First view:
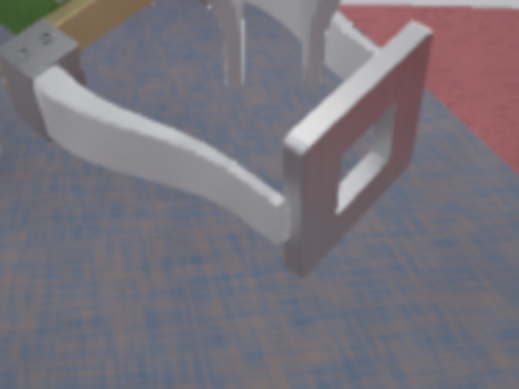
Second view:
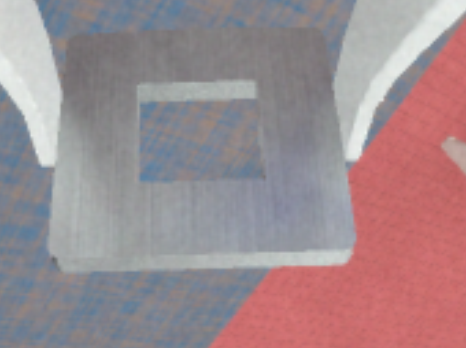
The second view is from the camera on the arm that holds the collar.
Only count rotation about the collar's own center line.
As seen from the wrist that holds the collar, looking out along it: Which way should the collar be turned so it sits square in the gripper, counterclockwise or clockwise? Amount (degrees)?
0°
